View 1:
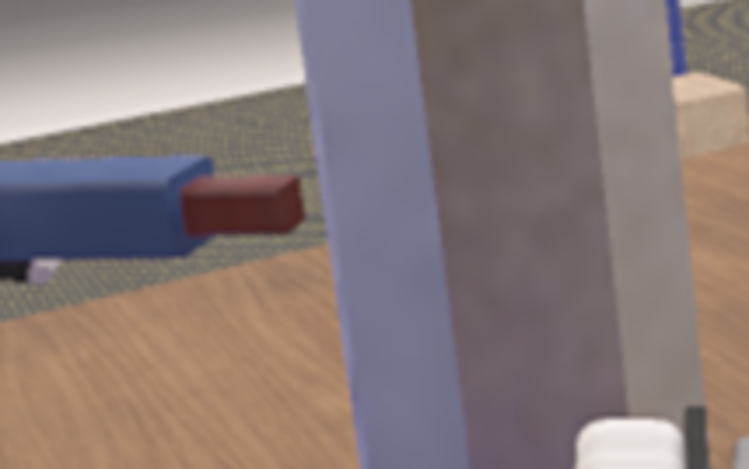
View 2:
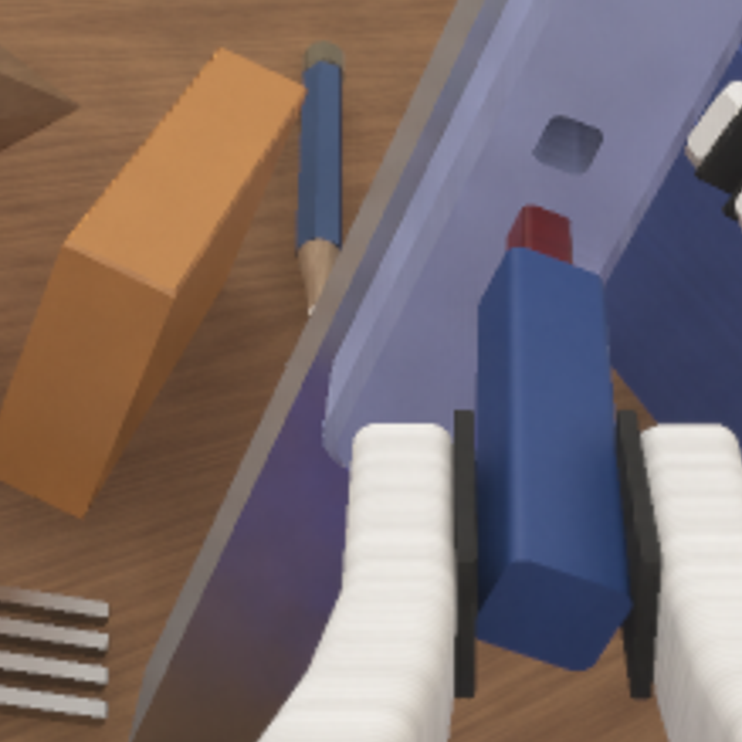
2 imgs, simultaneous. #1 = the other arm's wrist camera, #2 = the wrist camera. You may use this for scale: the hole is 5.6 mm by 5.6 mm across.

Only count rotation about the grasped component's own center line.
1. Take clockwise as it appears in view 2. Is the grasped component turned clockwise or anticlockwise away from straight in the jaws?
clockwise
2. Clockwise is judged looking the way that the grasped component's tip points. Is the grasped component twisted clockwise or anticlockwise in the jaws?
clockwise
